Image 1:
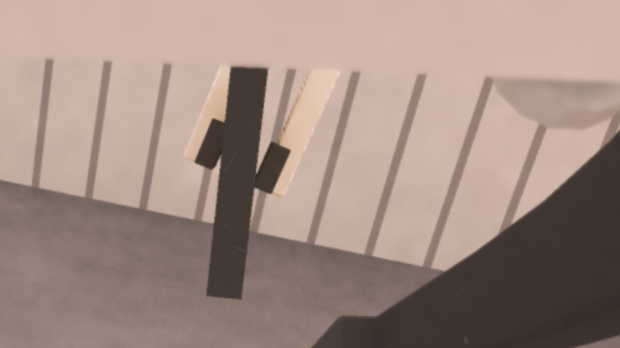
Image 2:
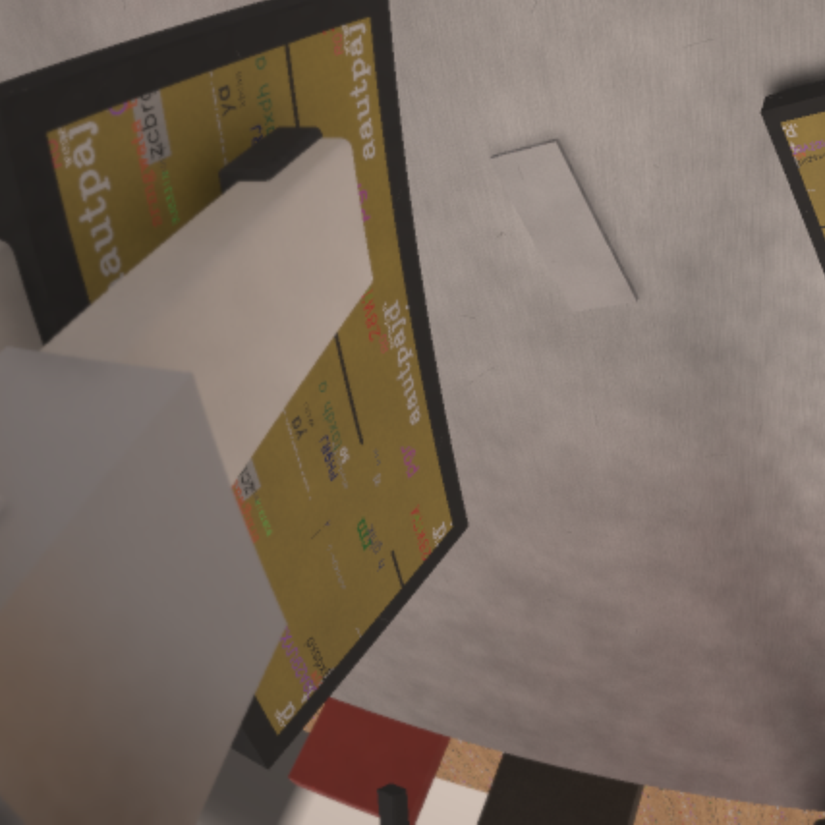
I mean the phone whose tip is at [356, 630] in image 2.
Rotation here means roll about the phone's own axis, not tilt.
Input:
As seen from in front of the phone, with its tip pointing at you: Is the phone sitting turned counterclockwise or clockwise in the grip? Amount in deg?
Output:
17° counterclockwise
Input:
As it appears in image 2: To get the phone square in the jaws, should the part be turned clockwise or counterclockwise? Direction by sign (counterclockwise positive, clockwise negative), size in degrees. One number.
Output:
17
